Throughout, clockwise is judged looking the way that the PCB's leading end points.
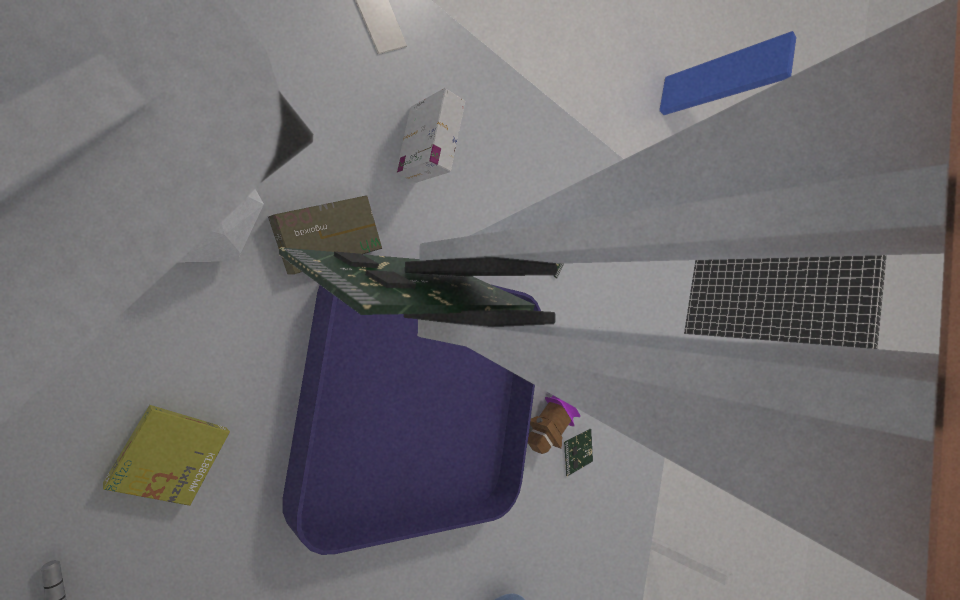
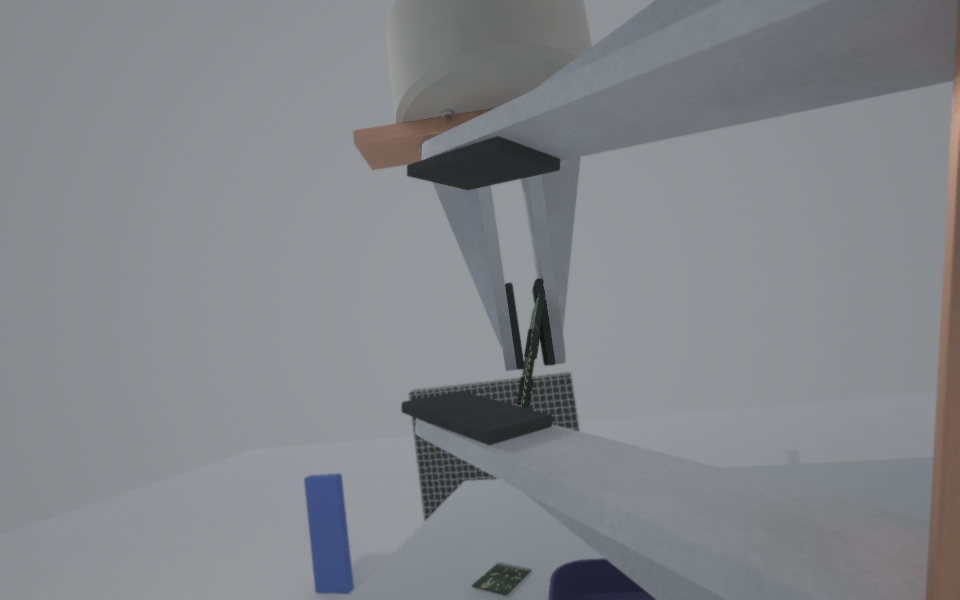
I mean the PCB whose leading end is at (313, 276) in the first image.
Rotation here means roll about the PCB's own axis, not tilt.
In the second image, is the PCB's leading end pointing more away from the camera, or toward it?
toward

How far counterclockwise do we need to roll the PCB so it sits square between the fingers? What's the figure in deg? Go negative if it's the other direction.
-17
